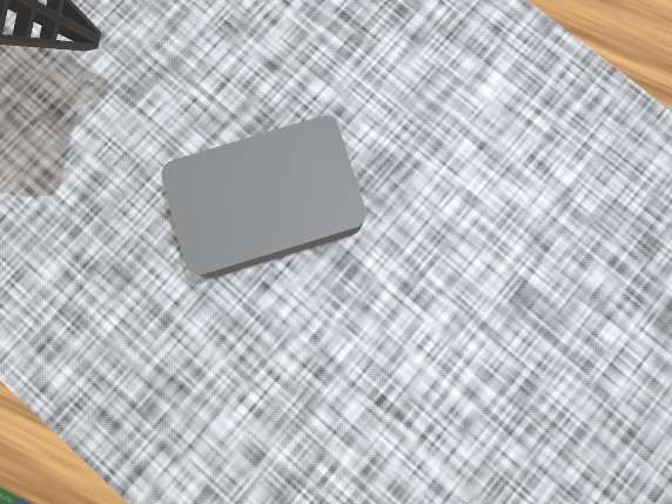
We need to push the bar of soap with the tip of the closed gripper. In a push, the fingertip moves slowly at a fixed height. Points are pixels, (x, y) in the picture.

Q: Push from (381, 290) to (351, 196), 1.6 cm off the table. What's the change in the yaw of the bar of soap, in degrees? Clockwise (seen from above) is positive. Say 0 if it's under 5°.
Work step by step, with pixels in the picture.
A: In the picture, it goes mostly up.
The center of mass is at (265, 198).
The push's line passes right of the center of mass.
Pushing up, right of the center of mass, turns it counterclockwise.
Answer: -24
